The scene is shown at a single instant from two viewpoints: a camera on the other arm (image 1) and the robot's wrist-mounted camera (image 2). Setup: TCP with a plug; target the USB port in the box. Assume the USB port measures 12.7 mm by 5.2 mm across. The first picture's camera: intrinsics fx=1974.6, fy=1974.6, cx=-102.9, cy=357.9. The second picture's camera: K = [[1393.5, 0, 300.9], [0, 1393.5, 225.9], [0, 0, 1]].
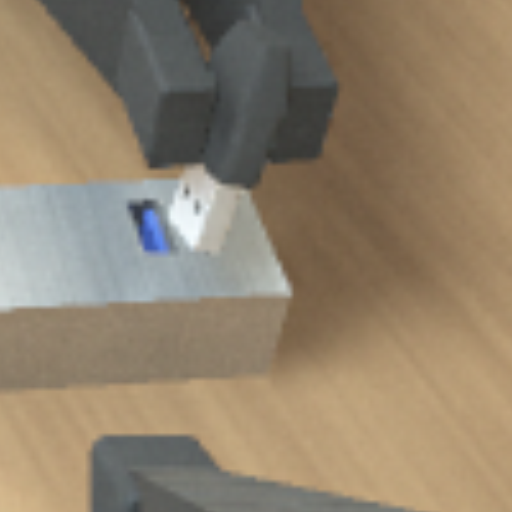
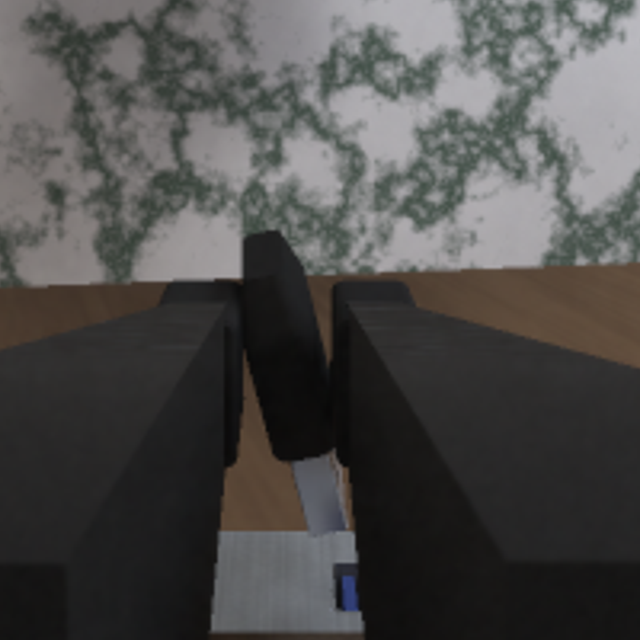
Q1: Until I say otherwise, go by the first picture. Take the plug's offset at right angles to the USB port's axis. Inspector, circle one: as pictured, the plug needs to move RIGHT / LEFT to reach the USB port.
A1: Left

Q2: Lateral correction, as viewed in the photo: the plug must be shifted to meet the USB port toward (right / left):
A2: Left

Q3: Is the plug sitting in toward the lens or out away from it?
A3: in

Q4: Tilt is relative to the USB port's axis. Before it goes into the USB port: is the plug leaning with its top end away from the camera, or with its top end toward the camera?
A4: away

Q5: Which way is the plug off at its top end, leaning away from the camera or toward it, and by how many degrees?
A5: Away from the camera, 19.6°

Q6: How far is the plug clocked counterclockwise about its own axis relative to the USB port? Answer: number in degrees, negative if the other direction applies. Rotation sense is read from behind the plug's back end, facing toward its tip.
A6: 0.0

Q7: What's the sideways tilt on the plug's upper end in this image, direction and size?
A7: Right, 5.8°

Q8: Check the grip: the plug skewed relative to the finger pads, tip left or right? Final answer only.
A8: Left
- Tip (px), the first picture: [193, 235]
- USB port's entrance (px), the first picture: [151, 227]
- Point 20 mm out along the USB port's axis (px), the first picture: [173, 127]
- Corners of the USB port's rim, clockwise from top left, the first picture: [126, 201], [157, 200], [177, 253], [145, 255]
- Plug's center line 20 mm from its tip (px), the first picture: [235, 115]
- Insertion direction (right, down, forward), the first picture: [-0.07, 0.71, 0.70]
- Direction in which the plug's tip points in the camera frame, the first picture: [-0.25, 0.87, 0.44]
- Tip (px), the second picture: [326, 503]
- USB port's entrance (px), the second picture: [358, 586]
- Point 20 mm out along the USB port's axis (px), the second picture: [359, 410]
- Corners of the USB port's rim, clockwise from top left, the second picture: [332, 564], [378, 563], [385, 611], [336, 611]
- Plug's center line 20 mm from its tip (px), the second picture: [288, 356]
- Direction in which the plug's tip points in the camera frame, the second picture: [0.22, 0.89, 0.41]
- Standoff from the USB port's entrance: 6.2 mm
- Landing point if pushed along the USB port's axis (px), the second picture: [326, 554]
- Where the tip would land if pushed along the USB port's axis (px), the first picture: [186, 265]
